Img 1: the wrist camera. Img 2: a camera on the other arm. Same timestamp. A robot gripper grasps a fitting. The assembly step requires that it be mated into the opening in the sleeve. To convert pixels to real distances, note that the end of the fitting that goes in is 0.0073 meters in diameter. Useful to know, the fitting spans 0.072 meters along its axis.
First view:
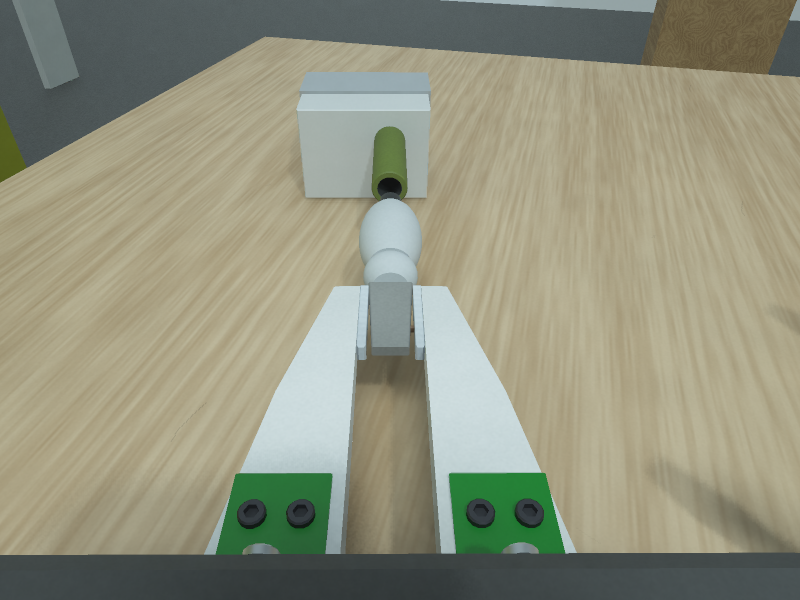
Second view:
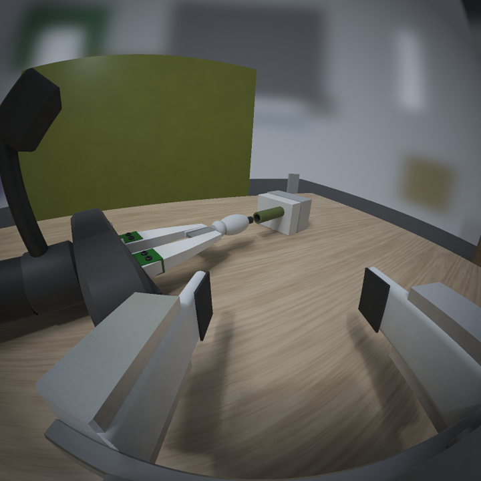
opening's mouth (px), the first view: (389, 188)
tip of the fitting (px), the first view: (390, 201)
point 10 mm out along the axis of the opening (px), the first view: (389, 202)
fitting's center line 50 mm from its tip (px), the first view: (390, 293)
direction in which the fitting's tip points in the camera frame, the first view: [0.00, -0.62, 0.79]
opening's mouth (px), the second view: (257, 217)
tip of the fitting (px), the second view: (251, 219)
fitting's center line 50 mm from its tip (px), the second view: (211, 231)
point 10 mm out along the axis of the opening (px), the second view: (250, 219)
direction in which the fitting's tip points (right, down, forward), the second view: [0.72, -0.23, 0.65]
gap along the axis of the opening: 9.3 mm
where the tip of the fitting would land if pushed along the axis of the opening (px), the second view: (257, 218)
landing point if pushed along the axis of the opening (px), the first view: (390, 188)
